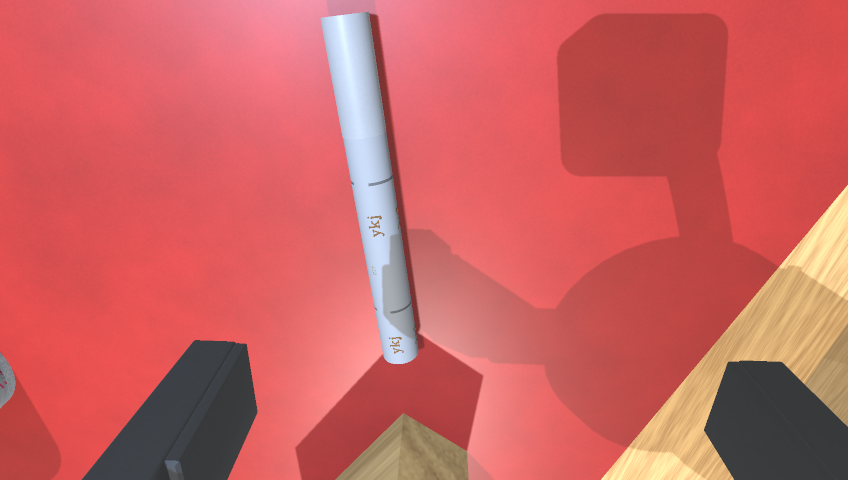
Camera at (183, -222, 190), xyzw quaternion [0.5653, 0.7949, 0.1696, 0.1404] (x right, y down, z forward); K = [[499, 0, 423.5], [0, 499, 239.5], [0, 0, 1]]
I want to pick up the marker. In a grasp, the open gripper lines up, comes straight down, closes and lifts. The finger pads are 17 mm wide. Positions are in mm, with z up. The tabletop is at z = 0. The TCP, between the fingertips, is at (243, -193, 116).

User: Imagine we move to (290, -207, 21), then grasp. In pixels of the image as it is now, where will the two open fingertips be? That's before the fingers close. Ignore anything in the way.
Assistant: (277, 294) and (497, 301)

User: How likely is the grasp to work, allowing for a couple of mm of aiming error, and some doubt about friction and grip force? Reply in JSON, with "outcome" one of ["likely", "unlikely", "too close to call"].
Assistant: {"outcome": "unlikely"}

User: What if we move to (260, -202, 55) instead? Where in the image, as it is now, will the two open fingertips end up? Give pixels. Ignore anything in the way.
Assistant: (281, 278) and (560, 288)

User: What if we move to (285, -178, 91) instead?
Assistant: (309, 442) and (628, 455)

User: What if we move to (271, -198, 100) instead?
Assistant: (232, 413) and (594, 427)
